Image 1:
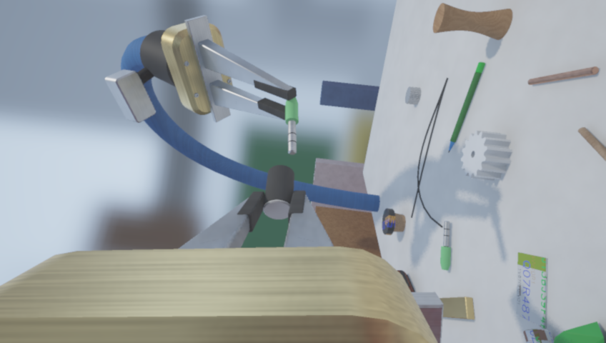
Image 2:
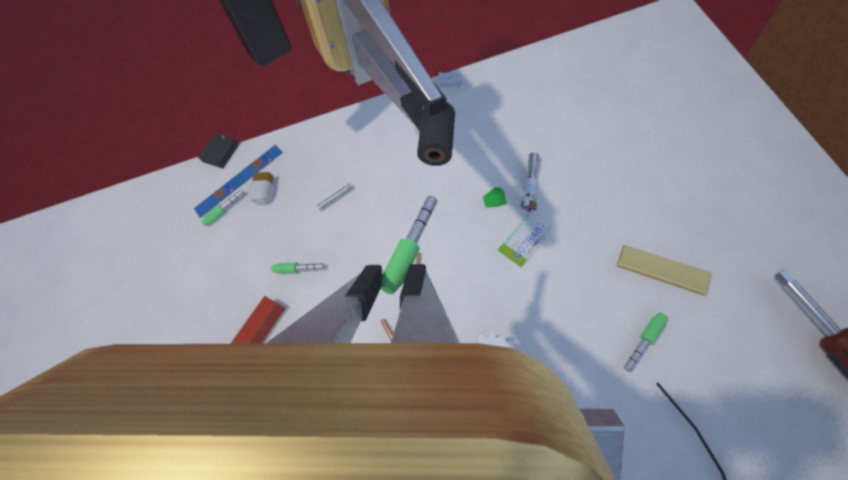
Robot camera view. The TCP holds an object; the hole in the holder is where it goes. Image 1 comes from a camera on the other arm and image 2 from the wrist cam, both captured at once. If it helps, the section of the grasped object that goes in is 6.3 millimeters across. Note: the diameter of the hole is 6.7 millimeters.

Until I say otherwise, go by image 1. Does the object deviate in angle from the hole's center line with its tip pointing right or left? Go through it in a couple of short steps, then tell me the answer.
Tip at (292, 153)
50 mm back along its center line: (291, 102)
If it were straight, that would be at (294, 116)
The difference has a component of 3.5 px left
At about 1.15 px/mm, that's 3.5 / 1.15 = 3.0 mm
Its rear end leans asin(3.0 / 50) = 3° that way, so its tip points right
Answer: Right
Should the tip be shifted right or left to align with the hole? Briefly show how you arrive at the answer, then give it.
Tip at (292, 153), hole at (281, 174)
Gap along the axis ≈ 23.0 mm
Pushed straight in, it lands at (291, 174)
Its miss has a component of 10.0 px right
Scale that way ≈ 1.4 px/mm
Offset = 10.0 / 1.4 = 7.1 mm
Answer: Left
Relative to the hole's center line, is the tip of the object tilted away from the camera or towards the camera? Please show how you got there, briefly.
Tip at (292, 153)
50 mm back along its center line: (291, 102)
If it were straight, that would be at (294, 116)
The difference has a component of 14.5 px towards the camera
At about 0.98 px/mm, that's 14.5 / 0.98 = 14.8 mm
Its rear end leans asin(14.8 / 50) = 17° that way, so its tip points away from the camera
Answer: Away
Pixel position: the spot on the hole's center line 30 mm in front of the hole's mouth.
(283, 147)
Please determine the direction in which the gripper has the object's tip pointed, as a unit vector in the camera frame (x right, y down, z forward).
[0.03, 0.88, -0.47]
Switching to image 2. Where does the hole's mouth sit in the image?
(434, 155)
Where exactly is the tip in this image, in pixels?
(432, 198)
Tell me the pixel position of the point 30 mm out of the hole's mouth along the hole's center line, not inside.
(429, 201)
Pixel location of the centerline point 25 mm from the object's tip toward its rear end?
(413, 236)
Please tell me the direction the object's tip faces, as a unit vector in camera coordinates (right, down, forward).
[0.39, -0.80, 0.45]
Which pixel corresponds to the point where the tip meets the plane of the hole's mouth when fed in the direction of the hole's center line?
(436, 163)
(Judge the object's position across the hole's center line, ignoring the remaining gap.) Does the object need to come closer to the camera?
Yes.
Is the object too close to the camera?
No.
